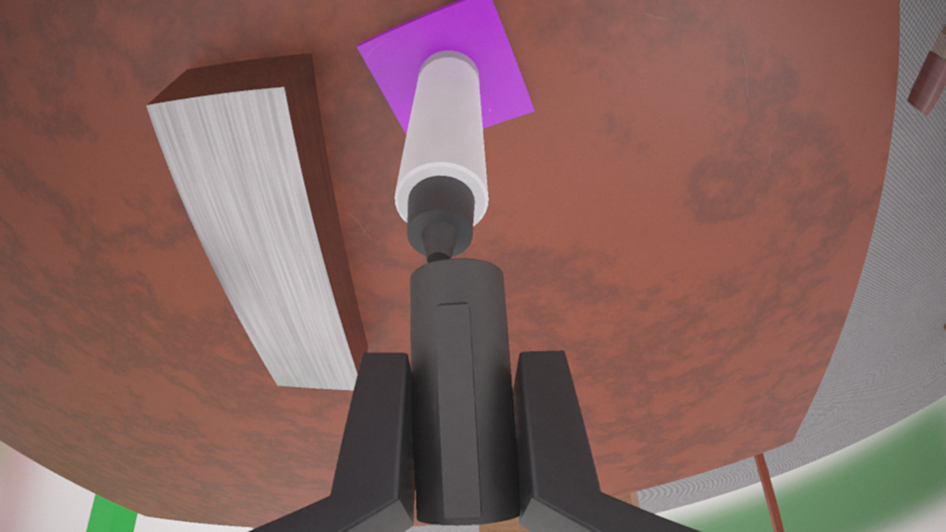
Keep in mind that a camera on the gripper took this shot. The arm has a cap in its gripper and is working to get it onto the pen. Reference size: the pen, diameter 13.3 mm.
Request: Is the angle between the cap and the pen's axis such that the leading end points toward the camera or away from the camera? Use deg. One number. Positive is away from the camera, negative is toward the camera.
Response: -21
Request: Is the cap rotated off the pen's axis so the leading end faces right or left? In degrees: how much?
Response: Left, 3°
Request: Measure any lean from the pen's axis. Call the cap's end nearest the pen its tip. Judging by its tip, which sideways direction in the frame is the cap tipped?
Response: Left
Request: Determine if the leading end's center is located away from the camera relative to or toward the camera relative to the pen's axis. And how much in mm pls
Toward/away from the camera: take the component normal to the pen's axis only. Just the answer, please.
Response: Away, 1 mm
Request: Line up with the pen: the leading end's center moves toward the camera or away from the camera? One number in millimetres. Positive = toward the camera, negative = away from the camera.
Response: 1
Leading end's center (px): (456, 276)
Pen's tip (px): (438, 260)
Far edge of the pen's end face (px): (438, 268)
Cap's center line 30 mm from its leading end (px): (465, 459)
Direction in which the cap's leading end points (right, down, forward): [-0.05, -0.92, 0.38]
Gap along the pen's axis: 3 mm
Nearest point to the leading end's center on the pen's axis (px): (438, 272)
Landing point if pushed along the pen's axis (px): (456, 264)
